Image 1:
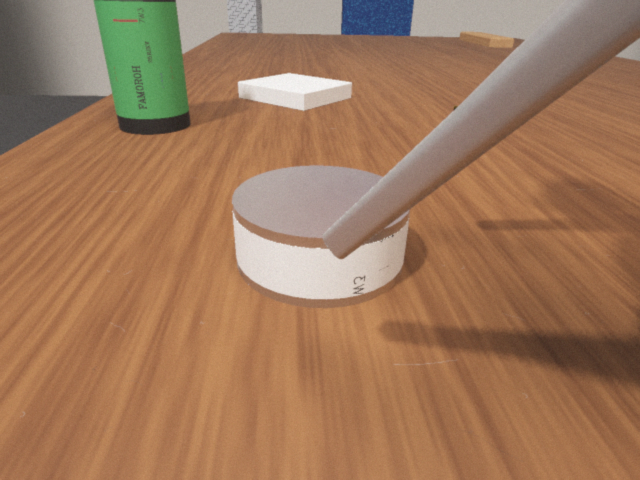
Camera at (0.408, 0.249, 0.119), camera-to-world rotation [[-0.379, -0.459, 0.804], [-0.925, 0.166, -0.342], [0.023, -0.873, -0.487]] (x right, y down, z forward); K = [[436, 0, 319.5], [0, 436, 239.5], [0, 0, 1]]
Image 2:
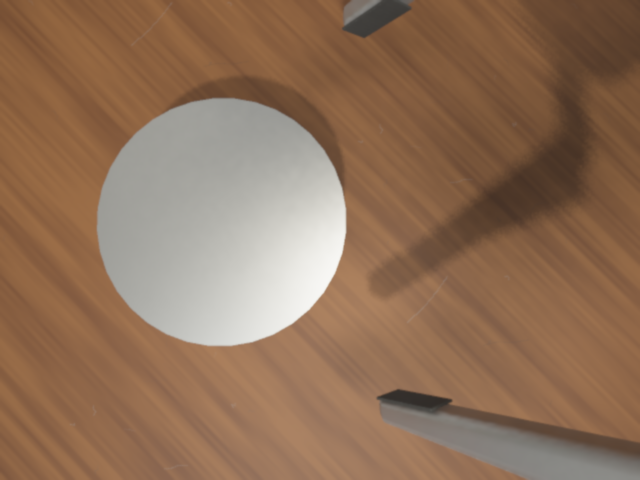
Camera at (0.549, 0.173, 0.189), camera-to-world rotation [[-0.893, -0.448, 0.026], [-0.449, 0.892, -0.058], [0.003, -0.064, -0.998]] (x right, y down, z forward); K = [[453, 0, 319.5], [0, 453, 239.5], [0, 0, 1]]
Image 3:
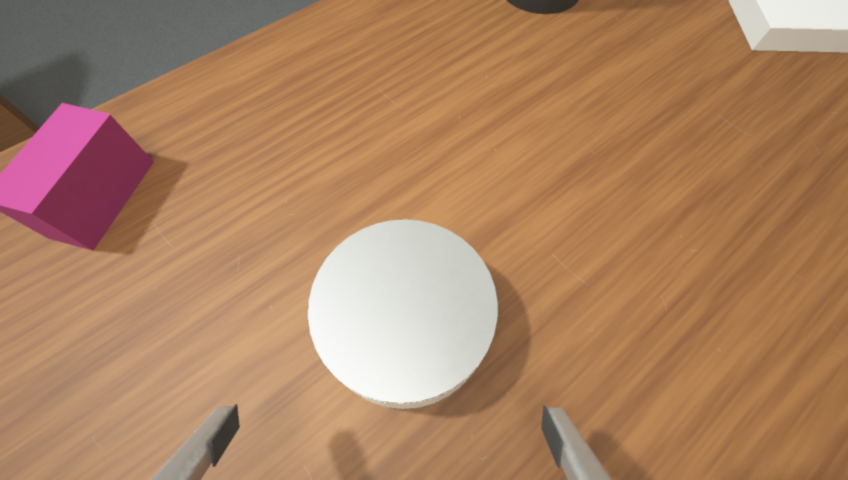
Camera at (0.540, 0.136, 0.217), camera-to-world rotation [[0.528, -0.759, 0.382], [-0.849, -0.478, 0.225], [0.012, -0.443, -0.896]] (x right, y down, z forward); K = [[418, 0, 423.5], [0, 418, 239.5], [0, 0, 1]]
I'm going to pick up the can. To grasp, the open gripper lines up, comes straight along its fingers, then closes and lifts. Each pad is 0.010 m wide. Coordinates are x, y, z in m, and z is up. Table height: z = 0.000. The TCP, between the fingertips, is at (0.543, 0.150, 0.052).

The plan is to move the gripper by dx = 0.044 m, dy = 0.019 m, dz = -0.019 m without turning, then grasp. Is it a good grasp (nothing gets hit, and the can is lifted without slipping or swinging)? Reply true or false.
true
